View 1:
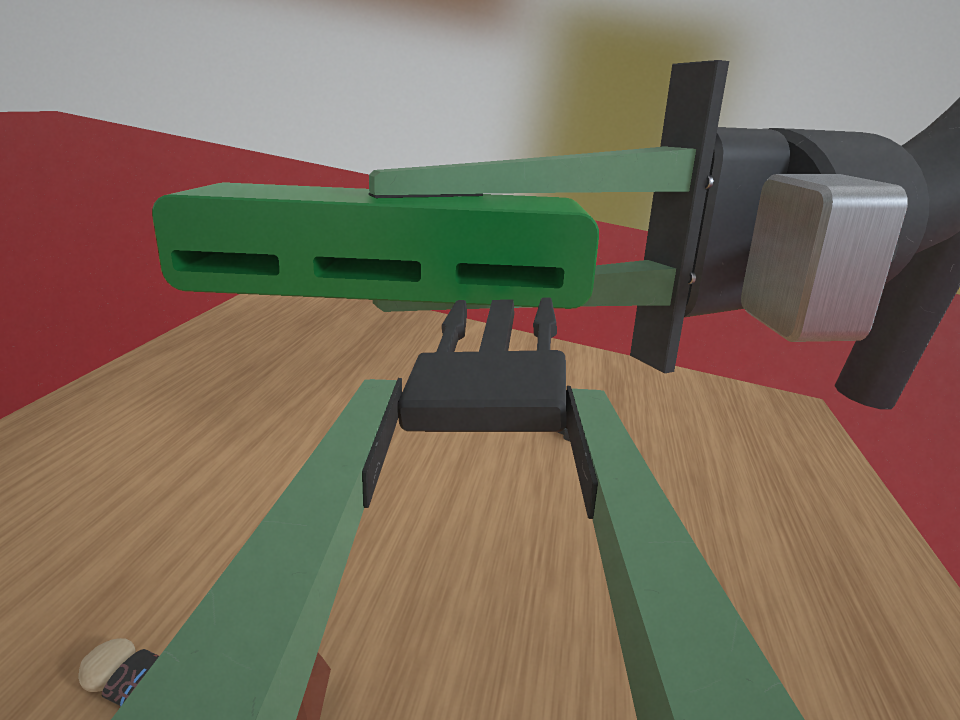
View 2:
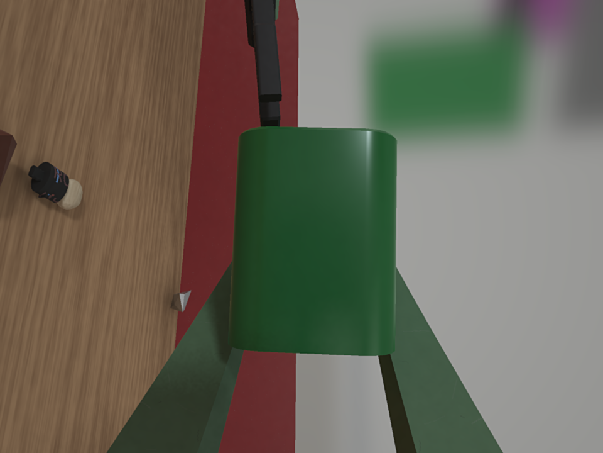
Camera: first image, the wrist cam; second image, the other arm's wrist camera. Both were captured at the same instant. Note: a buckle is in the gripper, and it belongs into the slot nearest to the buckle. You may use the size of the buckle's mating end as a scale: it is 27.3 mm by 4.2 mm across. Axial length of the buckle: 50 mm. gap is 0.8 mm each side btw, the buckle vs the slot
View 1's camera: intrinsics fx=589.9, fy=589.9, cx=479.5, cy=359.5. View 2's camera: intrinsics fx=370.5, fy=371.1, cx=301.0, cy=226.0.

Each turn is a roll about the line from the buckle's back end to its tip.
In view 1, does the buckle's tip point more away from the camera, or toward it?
away

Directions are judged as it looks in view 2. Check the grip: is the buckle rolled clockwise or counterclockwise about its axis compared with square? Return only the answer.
clockwise

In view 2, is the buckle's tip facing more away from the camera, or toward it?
toward

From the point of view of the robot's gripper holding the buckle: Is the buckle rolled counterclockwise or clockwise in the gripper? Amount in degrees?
7 degrees counterclockwise

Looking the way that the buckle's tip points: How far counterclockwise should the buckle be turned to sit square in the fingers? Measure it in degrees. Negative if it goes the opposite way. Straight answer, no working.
-7

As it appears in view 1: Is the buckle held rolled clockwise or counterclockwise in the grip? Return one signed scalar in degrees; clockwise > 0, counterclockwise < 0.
-7
